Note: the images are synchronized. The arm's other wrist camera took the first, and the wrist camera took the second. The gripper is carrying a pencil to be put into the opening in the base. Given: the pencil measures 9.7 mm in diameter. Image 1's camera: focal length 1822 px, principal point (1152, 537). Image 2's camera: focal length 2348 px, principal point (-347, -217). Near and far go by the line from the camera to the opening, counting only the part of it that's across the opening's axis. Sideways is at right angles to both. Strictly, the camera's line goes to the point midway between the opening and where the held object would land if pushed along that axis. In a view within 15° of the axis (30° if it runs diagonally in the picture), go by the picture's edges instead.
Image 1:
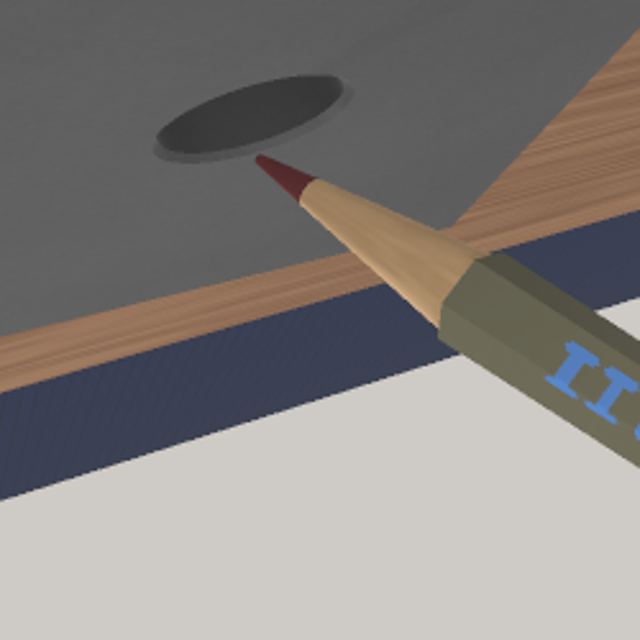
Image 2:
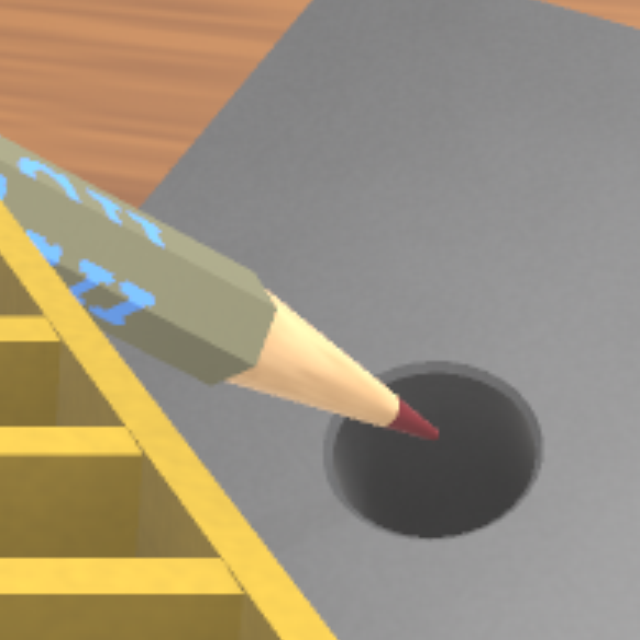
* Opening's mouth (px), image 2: (430, 448)
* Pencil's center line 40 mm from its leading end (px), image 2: (64, 240)
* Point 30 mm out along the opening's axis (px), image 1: (399, 423)
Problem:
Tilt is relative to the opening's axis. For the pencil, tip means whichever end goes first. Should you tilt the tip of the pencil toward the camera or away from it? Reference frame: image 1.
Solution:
toward
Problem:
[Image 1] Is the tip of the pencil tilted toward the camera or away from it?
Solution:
away
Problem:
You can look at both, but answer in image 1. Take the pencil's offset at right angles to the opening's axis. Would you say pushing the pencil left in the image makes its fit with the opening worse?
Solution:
Yes
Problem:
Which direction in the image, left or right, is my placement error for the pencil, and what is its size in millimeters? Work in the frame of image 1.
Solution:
Left, 1 mm
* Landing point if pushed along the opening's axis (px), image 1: (240, 120)
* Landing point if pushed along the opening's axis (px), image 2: (443, 462)
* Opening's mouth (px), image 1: (255, 120)
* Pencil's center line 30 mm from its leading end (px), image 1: (540, 340)
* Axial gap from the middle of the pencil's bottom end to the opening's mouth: 4 mm
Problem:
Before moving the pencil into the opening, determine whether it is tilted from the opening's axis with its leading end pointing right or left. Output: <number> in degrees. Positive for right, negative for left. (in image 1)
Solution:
-30.1
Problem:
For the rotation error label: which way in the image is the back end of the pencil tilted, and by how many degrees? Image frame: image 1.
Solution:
Right, 30.1°
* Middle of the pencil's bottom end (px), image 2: (434, 434)
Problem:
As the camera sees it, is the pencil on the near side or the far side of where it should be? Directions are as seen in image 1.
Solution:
the near side
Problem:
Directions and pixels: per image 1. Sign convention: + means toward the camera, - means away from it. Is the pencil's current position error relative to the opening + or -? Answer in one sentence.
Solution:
The error is +.
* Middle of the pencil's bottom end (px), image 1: (258, 158)
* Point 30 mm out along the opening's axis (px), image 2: (353, 212)
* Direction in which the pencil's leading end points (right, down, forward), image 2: [0.82, 0.47, 0.33]
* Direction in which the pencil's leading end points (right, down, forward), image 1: [-0.84, -0.54, -0.01]
